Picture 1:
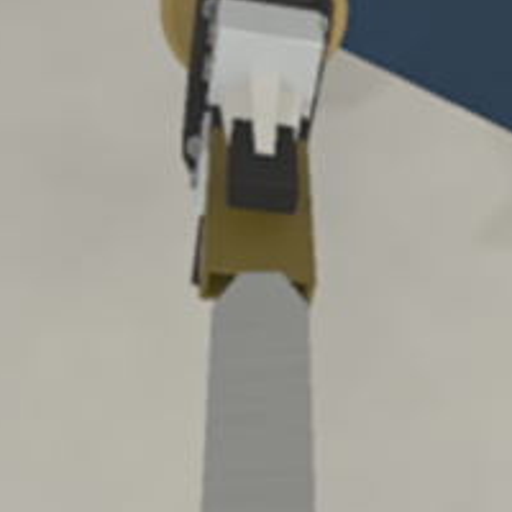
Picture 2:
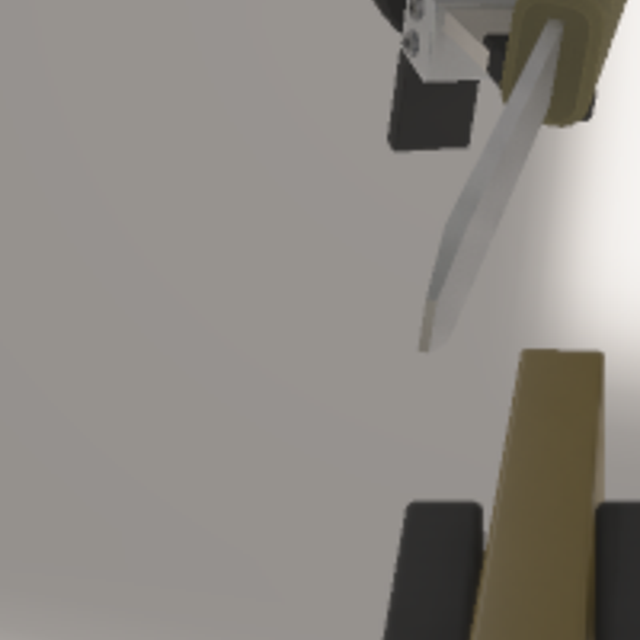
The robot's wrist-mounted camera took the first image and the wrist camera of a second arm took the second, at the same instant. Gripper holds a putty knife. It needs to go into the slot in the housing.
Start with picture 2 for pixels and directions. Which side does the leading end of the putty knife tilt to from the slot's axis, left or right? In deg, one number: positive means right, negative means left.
-5
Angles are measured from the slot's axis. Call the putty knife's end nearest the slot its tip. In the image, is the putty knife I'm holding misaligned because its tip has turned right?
No
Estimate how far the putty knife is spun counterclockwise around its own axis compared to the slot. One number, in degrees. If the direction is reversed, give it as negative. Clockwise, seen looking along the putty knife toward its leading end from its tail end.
+10
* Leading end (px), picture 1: (260, 275)
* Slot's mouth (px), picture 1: (257, 289)
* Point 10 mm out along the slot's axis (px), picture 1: (257, 326)
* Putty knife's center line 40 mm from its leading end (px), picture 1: (258, 486)
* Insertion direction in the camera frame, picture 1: [-0.03, -0.69, 0.72]
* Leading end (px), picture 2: (427, 326)
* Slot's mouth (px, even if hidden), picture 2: (562, 442)
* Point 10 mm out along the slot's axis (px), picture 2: (570, 378)
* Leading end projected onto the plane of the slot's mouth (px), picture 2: (399, 420)
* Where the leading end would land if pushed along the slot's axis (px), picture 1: (260, 217)
